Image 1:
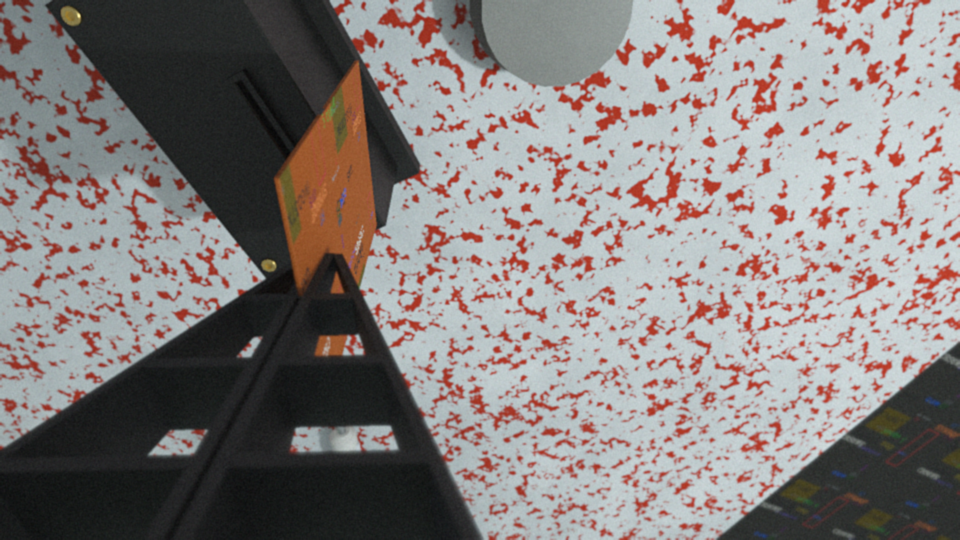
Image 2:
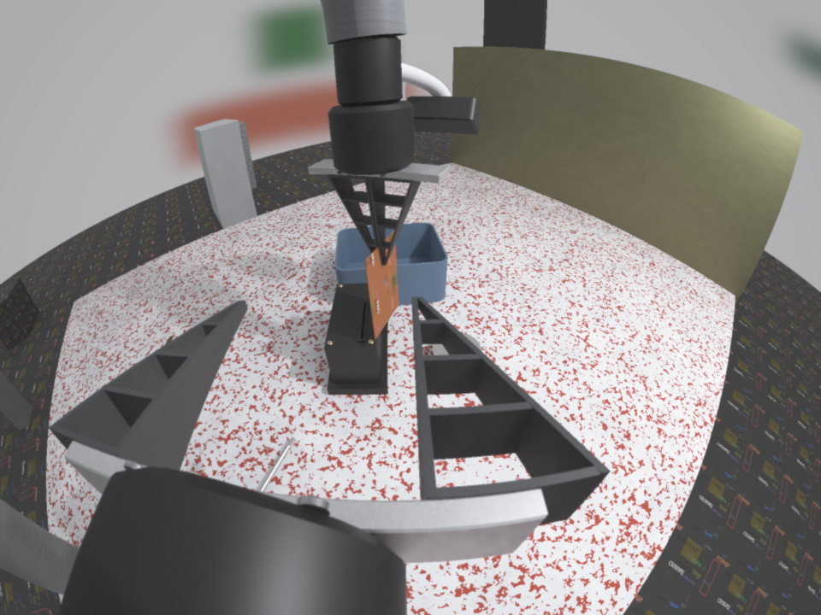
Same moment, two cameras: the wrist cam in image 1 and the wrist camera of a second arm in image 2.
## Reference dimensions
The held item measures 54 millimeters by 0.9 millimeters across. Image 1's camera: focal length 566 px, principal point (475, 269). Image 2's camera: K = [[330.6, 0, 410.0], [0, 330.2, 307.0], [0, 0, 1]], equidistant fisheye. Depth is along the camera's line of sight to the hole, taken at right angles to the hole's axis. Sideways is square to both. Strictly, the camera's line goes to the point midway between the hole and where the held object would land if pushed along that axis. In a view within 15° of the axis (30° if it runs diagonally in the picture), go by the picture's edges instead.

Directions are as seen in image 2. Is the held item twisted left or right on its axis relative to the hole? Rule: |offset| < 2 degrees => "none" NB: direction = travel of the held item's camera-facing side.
Left
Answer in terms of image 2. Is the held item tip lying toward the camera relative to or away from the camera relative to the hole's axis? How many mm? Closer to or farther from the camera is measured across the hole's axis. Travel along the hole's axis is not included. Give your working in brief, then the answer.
Image 2: tip at (387, 321), hole at (363, 319)
Image 1: tip at (366, 149), hole at (292, 161)
Let g be the gap along the axis, d the offset away from image 2's camera, and s the offset to the right in image 2
s ≈ 23.4 mm
In image 2 it looks -5.0 mm out along the axis: 0.75 g + 0.66 d - 0.03 s = -5.0
In image 1 it looks 16.6 mm across the axis (right is positive): -0.93 d + 0.36 s = 16.6
Solving: g = 2.0 mm, d = -8.8 mm
Answer: Toward, 8.8 mm
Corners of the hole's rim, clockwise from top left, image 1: (236, 85), (241, 83), (340, 227), (335, 229)
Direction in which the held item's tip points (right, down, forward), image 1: [-0.02, -0.54, 0.84]
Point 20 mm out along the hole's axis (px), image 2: (361, 303)
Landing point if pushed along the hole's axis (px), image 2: (387, 322)
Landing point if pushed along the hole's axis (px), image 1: (367, 146)
